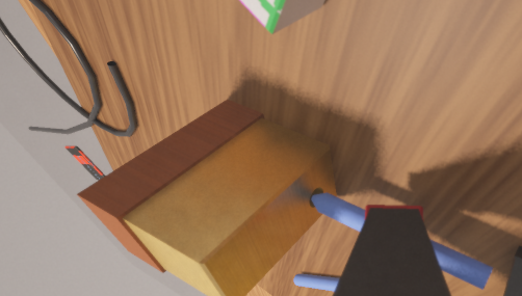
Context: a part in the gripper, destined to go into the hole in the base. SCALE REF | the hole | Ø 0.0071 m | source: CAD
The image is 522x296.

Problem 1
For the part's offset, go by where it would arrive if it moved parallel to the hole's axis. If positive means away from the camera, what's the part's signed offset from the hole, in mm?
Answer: -2 mm
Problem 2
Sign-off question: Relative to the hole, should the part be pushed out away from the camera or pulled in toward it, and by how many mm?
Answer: Out away from the camera, 2 mm
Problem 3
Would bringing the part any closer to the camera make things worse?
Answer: Yes
